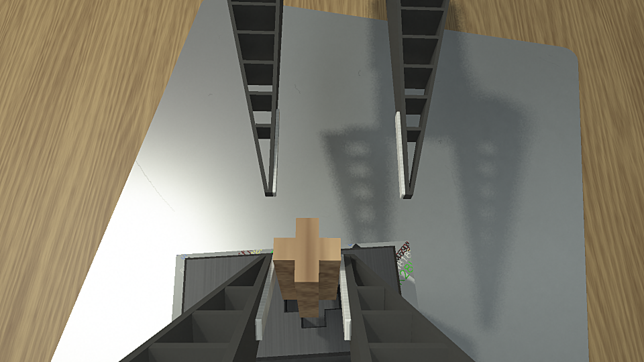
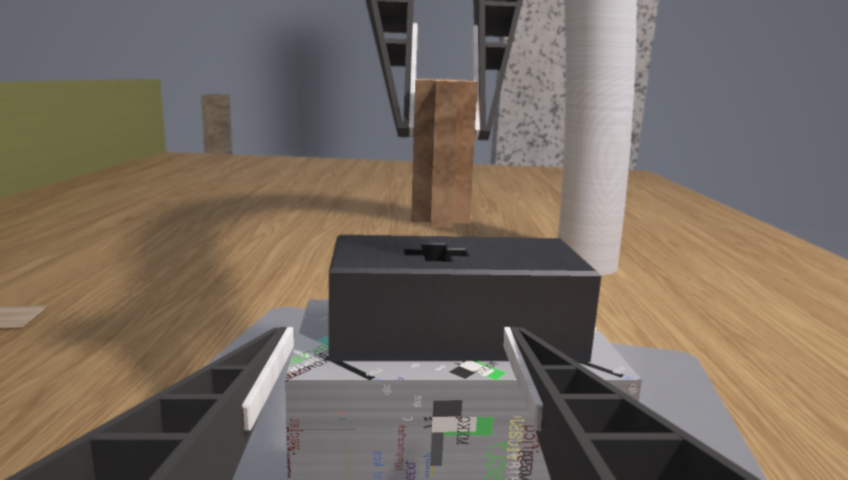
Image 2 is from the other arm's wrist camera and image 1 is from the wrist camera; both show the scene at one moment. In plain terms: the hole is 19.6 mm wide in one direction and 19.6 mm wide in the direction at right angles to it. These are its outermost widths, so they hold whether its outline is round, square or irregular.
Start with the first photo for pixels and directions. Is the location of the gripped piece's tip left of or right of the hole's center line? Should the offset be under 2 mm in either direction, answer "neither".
neither
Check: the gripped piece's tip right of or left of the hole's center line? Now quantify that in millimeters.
1 mm left
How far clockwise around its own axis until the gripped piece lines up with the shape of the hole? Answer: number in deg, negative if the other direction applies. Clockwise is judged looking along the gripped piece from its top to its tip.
-4
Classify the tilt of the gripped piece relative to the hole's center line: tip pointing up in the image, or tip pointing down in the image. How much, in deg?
1° down
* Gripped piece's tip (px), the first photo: [309, 290]
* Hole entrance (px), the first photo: [312, 298]
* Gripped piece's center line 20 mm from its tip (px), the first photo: [308, 273]
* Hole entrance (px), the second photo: [435, 251]
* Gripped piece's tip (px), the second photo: [440, 220]
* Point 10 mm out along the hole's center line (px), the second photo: [437, 221]
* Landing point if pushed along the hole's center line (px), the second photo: [438, 252]
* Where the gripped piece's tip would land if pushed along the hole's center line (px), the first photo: [310, 297]
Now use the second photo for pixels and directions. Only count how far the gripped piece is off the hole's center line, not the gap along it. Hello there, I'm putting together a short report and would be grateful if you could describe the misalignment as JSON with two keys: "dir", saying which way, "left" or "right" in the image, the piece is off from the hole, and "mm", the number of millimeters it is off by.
{"dir": "right", "mm": 1}
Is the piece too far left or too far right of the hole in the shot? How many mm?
Right, 1 mm
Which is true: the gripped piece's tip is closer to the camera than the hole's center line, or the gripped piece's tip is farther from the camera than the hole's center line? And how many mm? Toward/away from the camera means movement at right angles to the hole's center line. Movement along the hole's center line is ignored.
0 mm
